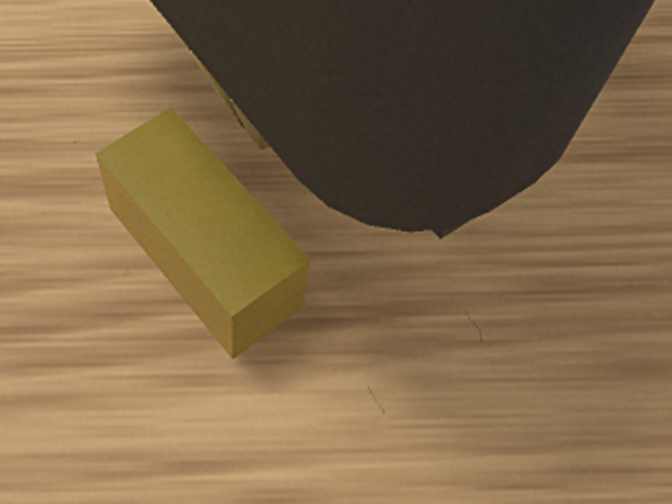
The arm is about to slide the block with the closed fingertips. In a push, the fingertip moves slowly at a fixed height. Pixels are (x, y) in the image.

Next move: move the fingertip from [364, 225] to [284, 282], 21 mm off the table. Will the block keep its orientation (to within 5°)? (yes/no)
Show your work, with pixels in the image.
In the image, it goes mostly left.
The center of mass is at [201, 232]. Projected to the push's height, it's at [199, 213].
The push's line passes below the center of mass.
Pushing left, below the center of mass, turns it clockwise.
Answer: no
